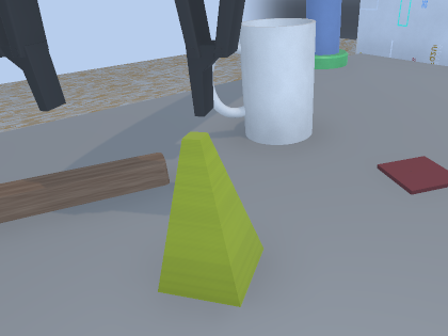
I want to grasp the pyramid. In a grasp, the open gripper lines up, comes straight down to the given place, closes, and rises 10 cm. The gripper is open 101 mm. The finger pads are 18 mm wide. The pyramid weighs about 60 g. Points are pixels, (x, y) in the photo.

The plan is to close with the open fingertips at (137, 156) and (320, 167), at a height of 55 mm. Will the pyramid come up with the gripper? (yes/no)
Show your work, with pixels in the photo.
Way in: clear.
Between the pads: nothing. They close 4 mm to the side of it.
Answer: no
